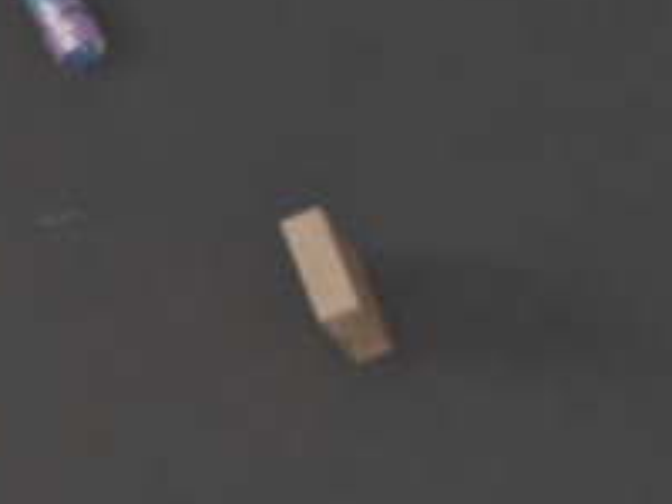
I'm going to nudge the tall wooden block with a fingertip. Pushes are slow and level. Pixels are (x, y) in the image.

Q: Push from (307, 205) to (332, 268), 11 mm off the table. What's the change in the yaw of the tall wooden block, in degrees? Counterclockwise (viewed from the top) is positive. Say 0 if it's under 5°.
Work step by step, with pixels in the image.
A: In the image, it goes mostly down.
The center of mass is at (339, 288). Projected to the push's height, it's at (351, 303).
The push's line passes through the center of mass.
Pushing down, through the center of mass, slides it with almost no turn.
Answer: 0
